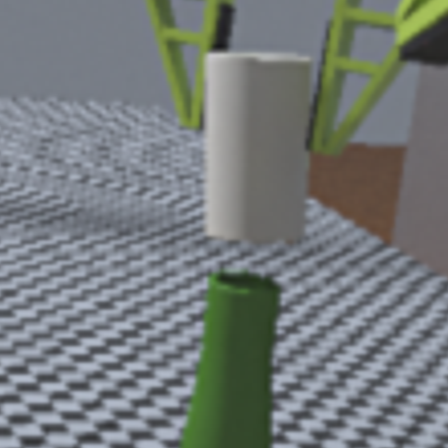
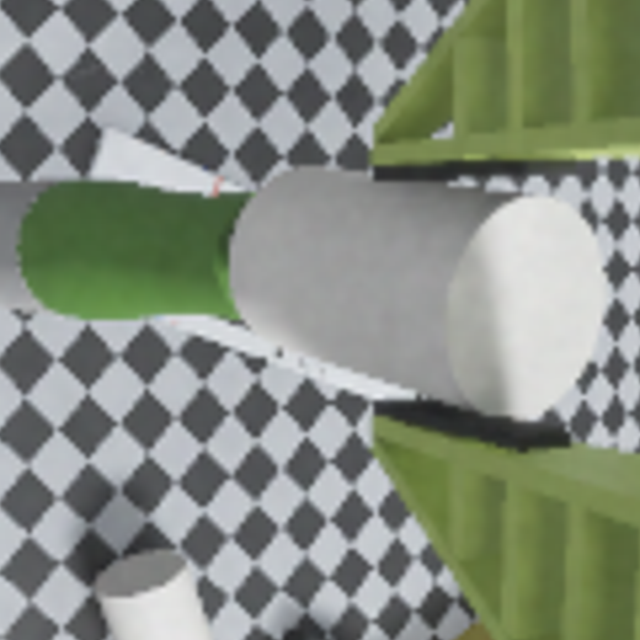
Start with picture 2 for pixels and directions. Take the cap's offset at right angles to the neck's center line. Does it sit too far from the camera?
No.
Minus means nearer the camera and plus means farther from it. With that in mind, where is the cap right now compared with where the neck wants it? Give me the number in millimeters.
-1.9 mm
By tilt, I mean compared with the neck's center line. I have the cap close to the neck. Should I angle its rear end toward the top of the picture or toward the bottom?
Top
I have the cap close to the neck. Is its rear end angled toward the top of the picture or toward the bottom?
Bottom
